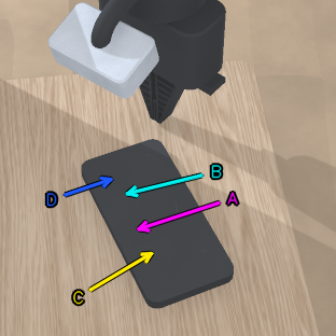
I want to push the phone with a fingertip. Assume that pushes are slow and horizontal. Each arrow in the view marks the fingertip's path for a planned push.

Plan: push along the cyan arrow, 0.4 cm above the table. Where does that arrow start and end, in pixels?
From (201, 175) to (127, 193)

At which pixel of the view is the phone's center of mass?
(154, 219)

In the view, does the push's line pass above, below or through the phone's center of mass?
Above it

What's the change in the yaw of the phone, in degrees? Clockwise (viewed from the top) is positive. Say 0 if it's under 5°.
-34
